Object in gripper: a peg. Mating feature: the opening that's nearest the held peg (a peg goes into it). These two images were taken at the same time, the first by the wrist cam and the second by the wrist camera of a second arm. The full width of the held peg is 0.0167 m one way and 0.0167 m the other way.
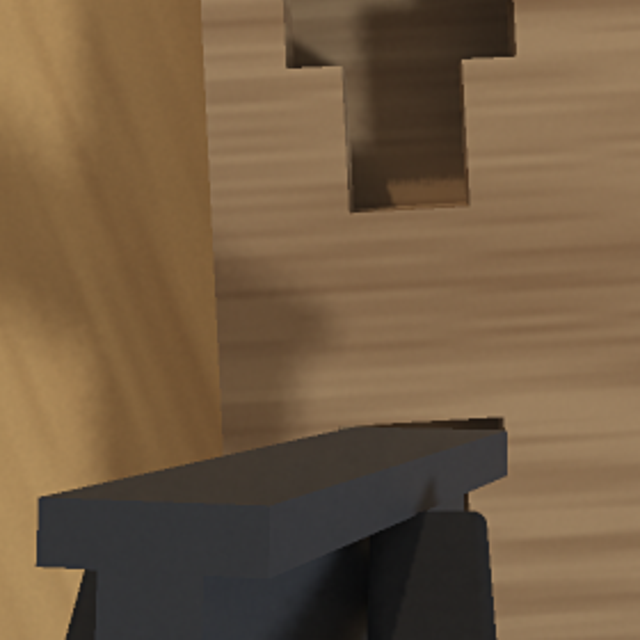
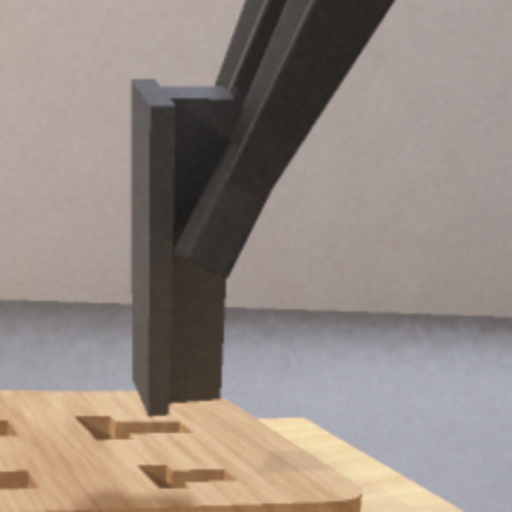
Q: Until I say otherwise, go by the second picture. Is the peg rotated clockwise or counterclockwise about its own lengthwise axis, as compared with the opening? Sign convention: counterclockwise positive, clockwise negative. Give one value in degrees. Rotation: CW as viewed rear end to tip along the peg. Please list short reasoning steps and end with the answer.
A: Across its tip, its midline runs from (139, 397) to (216, 391)
Matched to the opening, that would run from (140, 398) to (215, 390)
So it's rolled about 2° clockwise
So: -2
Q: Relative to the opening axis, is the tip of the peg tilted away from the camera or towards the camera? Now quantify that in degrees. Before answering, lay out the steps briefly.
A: If it were straight, the peg would be seen about 79° from end-on
It's seen about 61° from end-on
Its rear end leans 79 - 61 = 18° towards the camera, so its tip points away from the camera
So: 18° away
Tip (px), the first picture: (428, 511)
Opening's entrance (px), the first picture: (425, 505)
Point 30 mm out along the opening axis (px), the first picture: (428, 576)
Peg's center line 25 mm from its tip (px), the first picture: (346, 547)
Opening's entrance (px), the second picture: (190, 475)
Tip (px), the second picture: (178, 394)
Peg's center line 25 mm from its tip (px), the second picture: (181, 285)
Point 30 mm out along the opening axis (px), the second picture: (197, 339)
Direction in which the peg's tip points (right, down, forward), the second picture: [-0.10, 0.81, 0.58]
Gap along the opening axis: 18.1 mm
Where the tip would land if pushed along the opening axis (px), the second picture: (174, 475)
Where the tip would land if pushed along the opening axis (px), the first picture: (427, 474)
